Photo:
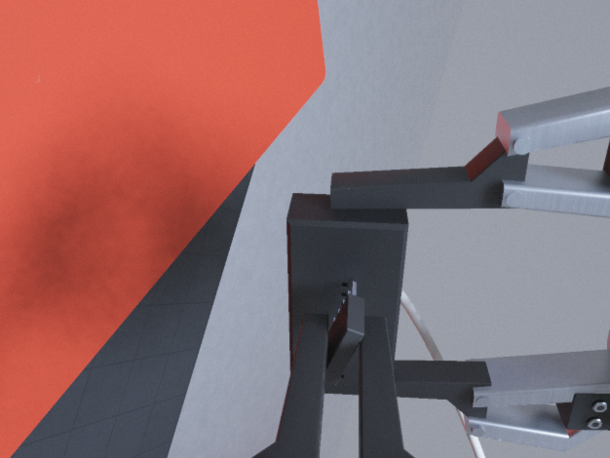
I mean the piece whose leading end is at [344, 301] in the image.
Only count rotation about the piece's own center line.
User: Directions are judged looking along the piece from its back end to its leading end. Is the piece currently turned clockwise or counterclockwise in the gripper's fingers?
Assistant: Clockwise

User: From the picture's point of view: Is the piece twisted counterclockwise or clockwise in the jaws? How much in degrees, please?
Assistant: 21 degrees clockwise

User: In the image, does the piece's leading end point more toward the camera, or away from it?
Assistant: Away

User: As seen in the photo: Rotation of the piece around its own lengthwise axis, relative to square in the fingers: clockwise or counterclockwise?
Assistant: Clockwise
